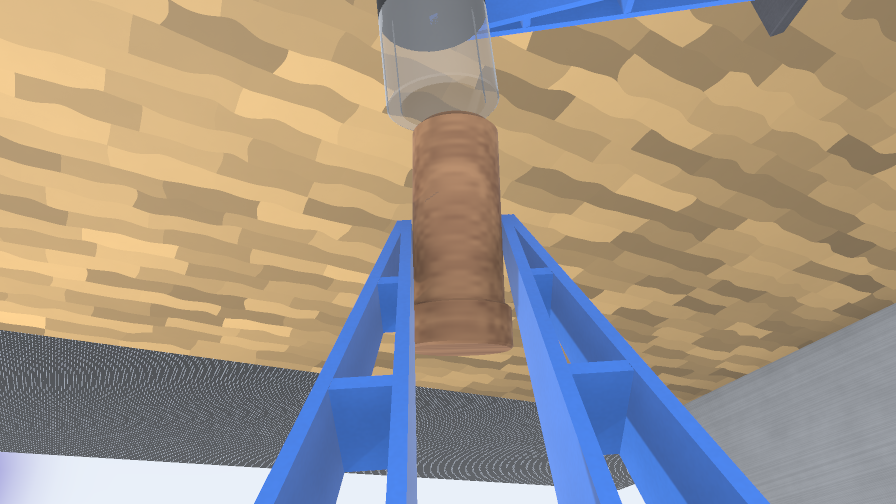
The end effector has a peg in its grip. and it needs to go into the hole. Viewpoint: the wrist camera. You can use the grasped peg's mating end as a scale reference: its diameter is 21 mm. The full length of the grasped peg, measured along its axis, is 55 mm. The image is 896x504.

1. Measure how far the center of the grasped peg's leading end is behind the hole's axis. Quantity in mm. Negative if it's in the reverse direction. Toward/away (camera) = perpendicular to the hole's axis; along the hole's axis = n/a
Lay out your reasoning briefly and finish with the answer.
Tip at [455, 128], hole at [443, 106]
Gap along the axis ≈ 5.5 mm
Pushed straight in, it lands at [452, 108]
Its miss has a component of 3.5 px away from the viewer
Scale that way ≈ 2.05 px/mm
Offset = 3.5 / 2.05 = 1.7 mm
=> 1.7
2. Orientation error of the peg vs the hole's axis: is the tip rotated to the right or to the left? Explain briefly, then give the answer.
Tip at [455, 128]
50 mm back along its center line: [459, 328]
If it were straight, that would be at [479, 328]
The difference has a component of 20.8 px to the left
At about 4.43 px/mm, that's 20.8 / 4.43 = 4.7 mm
Its back end leans asin(4.7 / 50) = 5° that way, so its tip points to the right
=> right
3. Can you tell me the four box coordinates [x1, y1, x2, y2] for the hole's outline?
[400, 82, 485, 127]
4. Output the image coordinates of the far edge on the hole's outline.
[446, 126]
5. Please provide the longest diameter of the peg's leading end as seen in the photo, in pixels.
70 px
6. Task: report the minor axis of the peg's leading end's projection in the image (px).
34 px
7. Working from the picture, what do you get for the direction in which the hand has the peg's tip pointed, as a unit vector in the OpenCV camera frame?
[-0.01, -0.96, 0.27]
